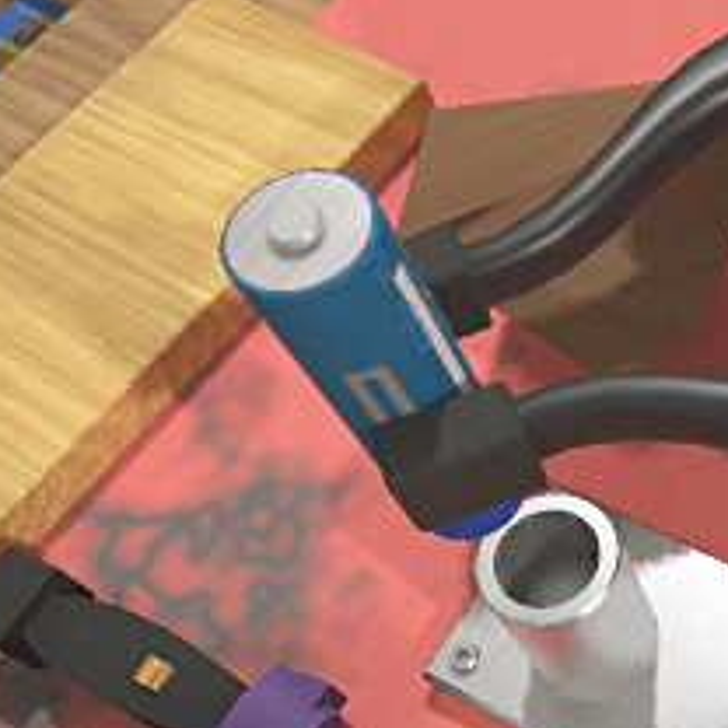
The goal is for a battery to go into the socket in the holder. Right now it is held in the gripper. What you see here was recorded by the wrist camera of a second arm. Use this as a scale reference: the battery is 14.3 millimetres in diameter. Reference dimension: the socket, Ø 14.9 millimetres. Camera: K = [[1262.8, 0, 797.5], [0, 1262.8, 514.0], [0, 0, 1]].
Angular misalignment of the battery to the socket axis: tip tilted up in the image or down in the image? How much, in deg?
1° up
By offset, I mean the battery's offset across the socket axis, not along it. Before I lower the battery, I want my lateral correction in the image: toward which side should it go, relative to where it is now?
The right.
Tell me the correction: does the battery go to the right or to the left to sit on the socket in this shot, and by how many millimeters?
To the right, 4.2 millimeters
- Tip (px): (471,489)
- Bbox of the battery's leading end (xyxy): [414, 438, 529, 542]
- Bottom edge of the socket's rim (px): (542,608)
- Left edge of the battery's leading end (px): (414,491)
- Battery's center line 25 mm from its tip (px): (399,381)
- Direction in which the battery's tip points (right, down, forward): [0.07, 0.43, 0.90]
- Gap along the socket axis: 2.02 cm
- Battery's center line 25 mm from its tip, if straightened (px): (398,377)
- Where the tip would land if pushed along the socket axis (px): (517,558)
